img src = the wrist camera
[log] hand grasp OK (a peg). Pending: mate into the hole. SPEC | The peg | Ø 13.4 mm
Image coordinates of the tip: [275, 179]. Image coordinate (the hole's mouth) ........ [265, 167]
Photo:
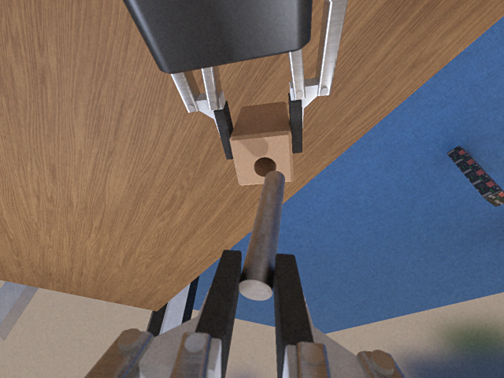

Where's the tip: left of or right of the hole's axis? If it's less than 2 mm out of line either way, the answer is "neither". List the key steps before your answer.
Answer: Tip at [275, 179], hole at [265, 167]
Gap along the axis ≈ 17.8 mm
Pushed straight in, it lands at [274, 166]
Its miss has a component of 9.8 px right
Scale that way ≈ 1.38 px/mm
Offset = 9.8 / 1.38 = 7.1 mm
Answer: right
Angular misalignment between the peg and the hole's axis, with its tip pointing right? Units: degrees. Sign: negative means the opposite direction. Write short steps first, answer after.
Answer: Tip at [275, 179]
50 mm back along its center line: [265, 233]
If it were straight, that would be at [276, 234]
The difference has a component of 10.8 px left
At about 2.05 px/mm, that's 10.8 / 2.05 = 5.3 mm
Its tail end leans asin(5.3 / 50) = 6° that way, so its tip points right
Answer: 6
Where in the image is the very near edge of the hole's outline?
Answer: [265, 157]
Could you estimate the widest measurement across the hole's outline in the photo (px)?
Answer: 23 px
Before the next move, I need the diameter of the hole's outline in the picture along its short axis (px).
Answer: 20 px
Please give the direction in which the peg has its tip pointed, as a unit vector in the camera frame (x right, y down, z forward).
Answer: [0.18, -0.56, 0.81]
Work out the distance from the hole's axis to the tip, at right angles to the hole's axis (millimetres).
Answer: 7.2 mm
